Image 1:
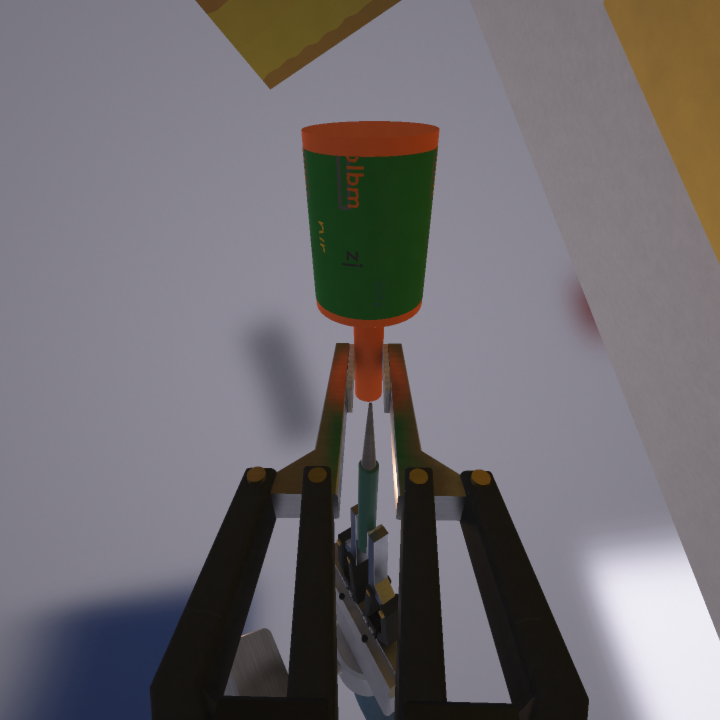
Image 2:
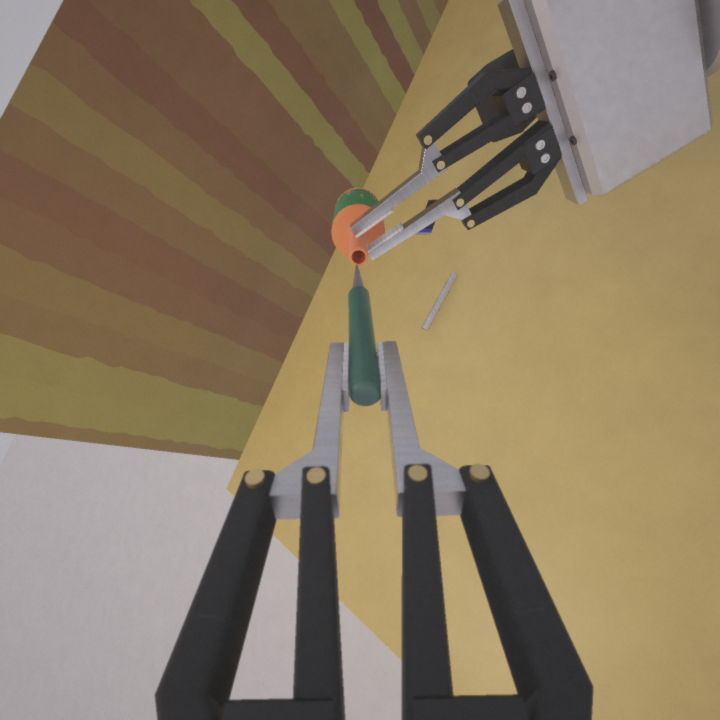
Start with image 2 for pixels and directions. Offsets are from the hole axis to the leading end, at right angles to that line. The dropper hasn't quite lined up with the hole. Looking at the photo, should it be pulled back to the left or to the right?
It should be pulled back to the right.
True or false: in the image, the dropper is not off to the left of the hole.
False
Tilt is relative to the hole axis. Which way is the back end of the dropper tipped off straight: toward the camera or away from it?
The back end is tipped toward the camera.
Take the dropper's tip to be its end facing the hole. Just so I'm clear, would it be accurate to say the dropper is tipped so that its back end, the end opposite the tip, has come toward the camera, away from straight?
Yes
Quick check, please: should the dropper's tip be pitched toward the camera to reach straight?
Yes
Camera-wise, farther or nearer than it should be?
Farther
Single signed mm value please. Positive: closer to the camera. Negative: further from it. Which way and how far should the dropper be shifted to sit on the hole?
2.0
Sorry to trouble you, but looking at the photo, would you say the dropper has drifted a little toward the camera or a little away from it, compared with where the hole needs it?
away
